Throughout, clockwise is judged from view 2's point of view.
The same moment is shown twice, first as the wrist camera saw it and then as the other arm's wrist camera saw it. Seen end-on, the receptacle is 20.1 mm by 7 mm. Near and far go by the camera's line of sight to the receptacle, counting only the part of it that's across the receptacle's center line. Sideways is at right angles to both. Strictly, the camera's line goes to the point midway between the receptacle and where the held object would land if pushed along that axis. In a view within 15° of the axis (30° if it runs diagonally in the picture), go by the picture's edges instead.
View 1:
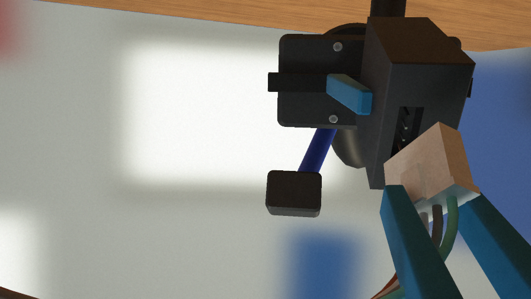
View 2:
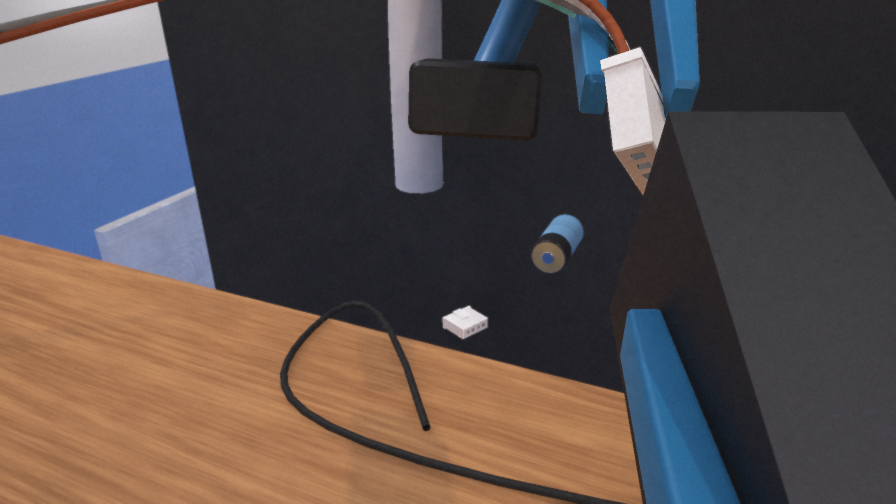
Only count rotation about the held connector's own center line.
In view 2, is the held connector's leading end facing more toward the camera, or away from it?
toward
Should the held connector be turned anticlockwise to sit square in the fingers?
no
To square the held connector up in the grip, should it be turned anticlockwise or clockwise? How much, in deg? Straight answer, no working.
clockwise, 26 degrees
